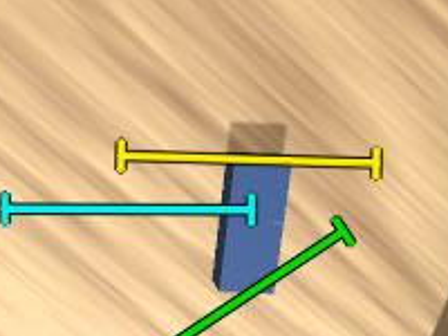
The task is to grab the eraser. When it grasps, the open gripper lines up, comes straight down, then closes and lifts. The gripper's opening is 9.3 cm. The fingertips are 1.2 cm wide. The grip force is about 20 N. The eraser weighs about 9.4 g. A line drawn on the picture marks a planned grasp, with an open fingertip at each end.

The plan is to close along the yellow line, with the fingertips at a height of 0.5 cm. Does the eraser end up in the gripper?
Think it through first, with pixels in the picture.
Open fingertips: (121, 155) and (376, 163)
Way in: clear.
The fingers overlap it by 0.6 cm from their tips.
Width at the pads: 2.0 cm
Once gripped, the pads press on it head-on.
Weight: about 9.4 g
Center of mass: (250, 223), 2.3 cm horizontally from the middle of where it's gripped
The pads can hold that.
Answer: Yes
